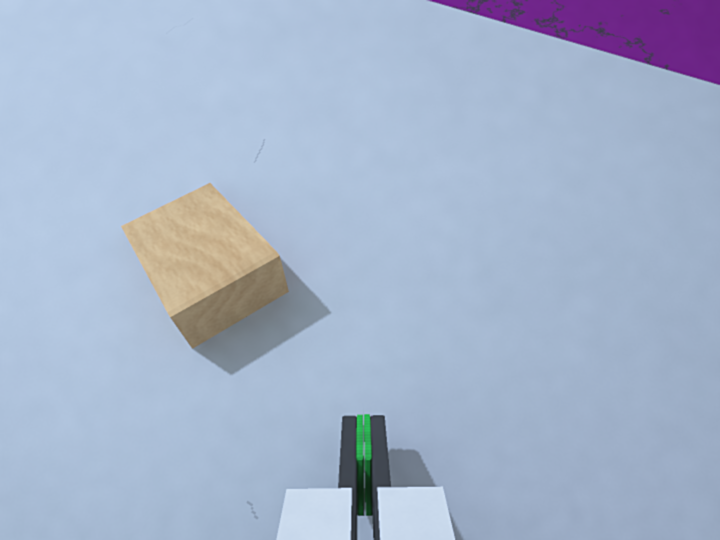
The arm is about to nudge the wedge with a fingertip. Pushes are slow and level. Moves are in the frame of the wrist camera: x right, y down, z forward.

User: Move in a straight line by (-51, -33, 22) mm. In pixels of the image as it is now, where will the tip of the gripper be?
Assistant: (203, 313)

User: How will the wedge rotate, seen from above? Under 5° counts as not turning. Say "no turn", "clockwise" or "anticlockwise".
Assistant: clockwise
